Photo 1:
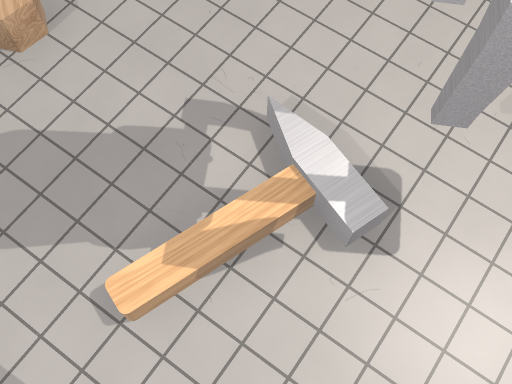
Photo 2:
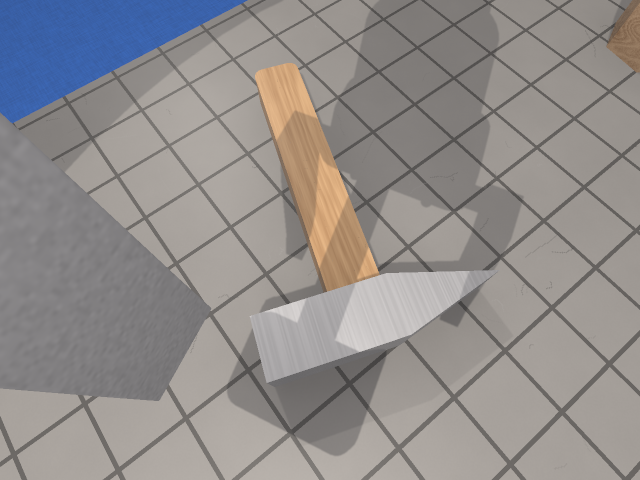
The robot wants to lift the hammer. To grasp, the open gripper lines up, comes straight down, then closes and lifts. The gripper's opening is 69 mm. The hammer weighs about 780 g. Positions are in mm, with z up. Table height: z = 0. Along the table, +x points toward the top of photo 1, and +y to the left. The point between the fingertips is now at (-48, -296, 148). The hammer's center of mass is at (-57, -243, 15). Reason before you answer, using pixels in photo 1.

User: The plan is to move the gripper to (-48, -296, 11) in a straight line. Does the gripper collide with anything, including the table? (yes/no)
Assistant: Path of the gripper's tip: (448, 54) to (386, 173)
Height above the table: 148 mm to 11 mm
After 118 mm, a finger hits the hammer at (378, 203).
Answer: yes
